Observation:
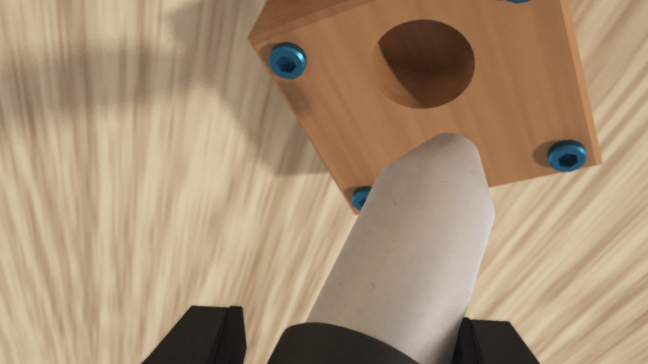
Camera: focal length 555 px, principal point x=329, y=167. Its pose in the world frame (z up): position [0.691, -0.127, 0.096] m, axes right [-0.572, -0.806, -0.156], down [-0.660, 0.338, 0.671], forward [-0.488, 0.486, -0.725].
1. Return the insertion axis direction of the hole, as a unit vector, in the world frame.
[0.00, 0.00, -1.00]
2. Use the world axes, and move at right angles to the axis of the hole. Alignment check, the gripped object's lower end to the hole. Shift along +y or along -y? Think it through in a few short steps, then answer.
Move right ≈ -5.0 mm, along [-0.49, -0.87, 0.00]
Move farther from the camera ≈ -3.3 mm, along [-0.87, 0.49, 0.00]
y: -5.0 × -0.87 + -3.3 × 0.49 = 2.7 mm
Answer: +y
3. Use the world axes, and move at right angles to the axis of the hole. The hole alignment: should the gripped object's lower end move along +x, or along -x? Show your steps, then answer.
Move right ≈ -5.0 mm, along [-0.49, -0.87, 0.00]
Move farther from the camera ≈ -3.3 mm, along [-0.87, 0.49, 0.00]
x: -5.0 × -0.49 + -3.3 × -0.87 = 5.3 mm
Answer: +x
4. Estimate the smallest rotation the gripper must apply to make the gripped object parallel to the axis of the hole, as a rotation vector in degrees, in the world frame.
[16, -4, 0]
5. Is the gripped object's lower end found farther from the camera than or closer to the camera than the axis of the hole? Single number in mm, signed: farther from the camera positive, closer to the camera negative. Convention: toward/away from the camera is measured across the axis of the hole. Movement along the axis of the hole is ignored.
3.3
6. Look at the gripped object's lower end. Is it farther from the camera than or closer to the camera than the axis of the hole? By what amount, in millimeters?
Farther, 3.3 mm
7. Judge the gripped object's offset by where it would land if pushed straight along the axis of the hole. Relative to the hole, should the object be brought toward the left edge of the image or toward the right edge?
It should be brought toward the left edge.
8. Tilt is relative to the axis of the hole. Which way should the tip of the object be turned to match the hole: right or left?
Left
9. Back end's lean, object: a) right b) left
b
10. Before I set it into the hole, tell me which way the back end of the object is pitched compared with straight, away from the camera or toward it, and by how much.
Away from the camera by 5°
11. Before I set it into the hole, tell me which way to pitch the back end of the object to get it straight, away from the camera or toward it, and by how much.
Toward the camera by 5°
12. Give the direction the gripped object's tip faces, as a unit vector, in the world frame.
[-0.06, -0.27, -0.96]
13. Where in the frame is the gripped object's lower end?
x=452, y=152
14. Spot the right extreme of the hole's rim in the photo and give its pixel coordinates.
x=475, y=66
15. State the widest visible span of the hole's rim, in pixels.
105 px
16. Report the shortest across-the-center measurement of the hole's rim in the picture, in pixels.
89 px
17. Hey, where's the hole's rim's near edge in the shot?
x=422, y=19
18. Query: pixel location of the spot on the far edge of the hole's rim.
x=421, y=108
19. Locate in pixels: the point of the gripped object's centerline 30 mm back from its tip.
x=380, y=333
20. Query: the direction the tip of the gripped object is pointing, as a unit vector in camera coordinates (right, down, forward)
[0.40, -0.70, 0.59]
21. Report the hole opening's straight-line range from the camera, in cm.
9.4 cm
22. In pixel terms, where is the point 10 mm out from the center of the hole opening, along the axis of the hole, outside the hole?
x=419, y=102
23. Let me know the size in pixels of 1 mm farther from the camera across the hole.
5.2
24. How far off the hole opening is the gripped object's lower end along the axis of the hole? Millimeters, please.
17.7 mm
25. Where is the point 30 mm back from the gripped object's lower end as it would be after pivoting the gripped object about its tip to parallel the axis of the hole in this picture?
x=454, y=338
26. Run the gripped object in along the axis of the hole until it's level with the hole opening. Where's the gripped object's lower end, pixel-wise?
x=452, y=83
